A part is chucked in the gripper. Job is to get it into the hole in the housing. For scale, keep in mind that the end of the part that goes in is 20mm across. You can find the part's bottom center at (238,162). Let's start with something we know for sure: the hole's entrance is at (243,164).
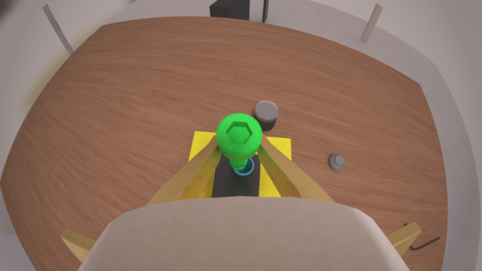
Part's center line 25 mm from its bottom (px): (238,156)
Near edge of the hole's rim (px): (243,173)
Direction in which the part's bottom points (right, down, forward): [-0.02, 0.36, 0.93]
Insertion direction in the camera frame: [-0.01, 0.47, 0.88]
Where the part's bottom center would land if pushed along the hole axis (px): (238,162)
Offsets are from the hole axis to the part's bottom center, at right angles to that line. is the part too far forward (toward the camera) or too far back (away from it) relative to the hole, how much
too far back, 2.7 mm
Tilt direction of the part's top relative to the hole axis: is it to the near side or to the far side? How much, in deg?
7° to the near side
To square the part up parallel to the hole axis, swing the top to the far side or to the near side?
Far side
